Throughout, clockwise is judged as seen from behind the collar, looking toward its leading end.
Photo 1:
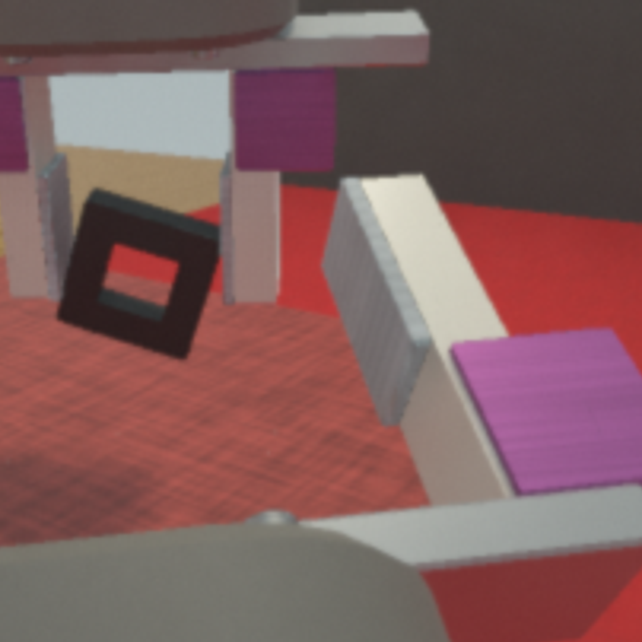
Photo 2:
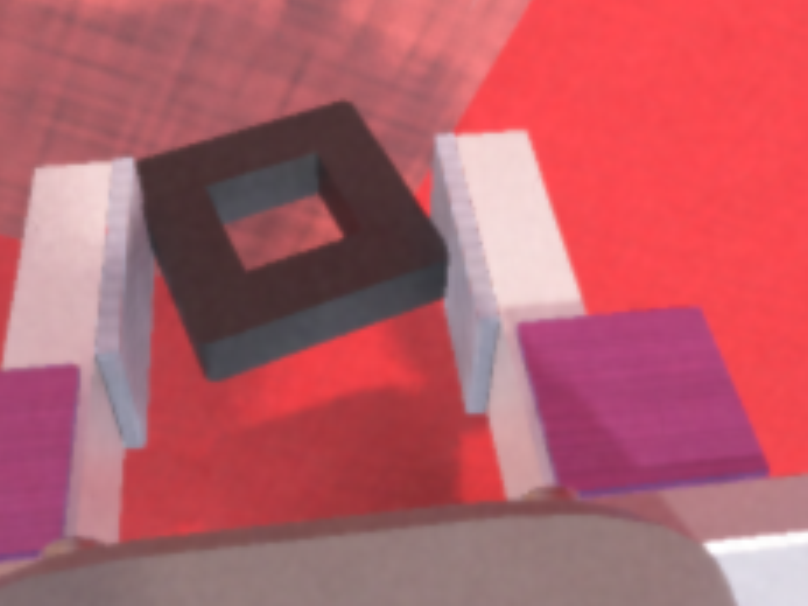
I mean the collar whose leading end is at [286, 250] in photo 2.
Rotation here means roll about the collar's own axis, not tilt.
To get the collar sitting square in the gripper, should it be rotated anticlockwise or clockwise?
Clockwise
